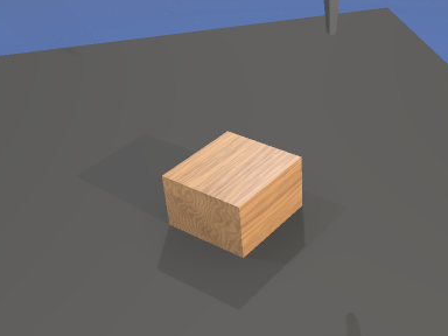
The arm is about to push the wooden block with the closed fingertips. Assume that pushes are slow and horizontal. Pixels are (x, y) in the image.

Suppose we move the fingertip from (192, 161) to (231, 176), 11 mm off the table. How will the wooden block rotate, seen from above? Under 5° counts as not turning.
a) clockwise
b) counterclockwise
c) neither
a
